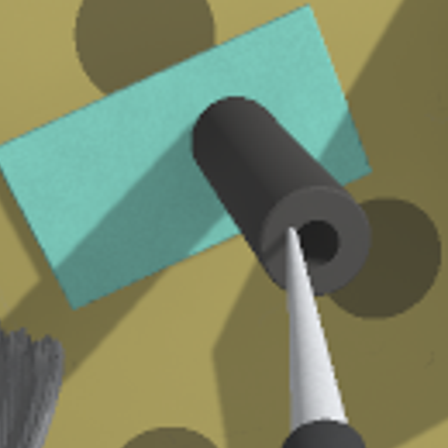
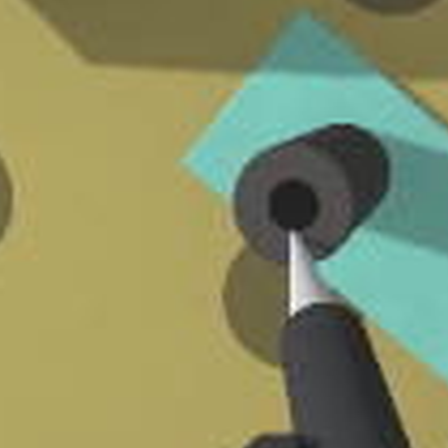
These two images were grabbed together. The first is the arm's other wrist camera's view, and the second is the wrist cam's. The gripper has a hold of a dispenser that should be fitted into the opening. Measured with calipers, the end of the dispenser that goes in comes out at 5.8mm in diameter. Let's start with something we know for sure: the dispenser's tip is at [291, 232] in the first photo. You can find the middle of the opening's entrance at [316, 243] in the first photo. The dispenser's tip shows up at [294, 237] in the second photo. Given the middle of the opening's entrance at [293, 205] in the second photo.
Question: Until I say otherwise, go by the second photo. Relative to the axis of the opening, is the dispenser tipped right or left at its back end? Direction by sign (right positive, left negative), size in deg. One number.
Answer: 10
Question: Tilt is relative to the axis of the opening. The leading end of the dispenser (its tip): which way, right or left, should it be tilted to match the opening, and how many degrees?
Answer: Right, 10°
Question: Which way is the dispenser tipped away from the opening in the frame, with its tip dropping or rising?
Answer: rising
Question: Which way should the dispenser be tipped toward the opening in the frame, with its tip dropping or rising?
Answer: dropping
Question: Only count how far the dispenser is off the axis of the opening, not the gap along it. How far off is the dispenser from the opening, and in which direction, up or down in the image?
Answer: 3.7 mm down
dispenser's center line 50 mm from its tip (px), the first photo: [321, 444]
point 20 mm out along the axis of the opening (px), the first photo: [356, 294]
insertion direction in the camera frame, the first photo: [-0.22, -0.41, 0.88]
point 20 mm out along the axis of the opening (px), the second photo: [269, 221]
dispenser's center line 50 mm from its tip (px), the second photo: [322, 340]
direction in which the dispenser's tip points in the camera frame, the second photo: [-0.18, -0.34, 0.92]
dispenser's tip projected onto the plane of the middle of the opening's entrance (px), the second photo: [294, 236]
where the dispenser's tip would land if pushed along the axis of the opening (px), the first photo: [291, 231]
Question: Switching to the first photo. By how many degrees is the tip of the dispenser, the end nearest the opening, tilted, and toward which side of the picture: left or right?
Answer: 9° to the right
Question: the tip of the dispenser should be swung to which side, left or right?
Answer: left
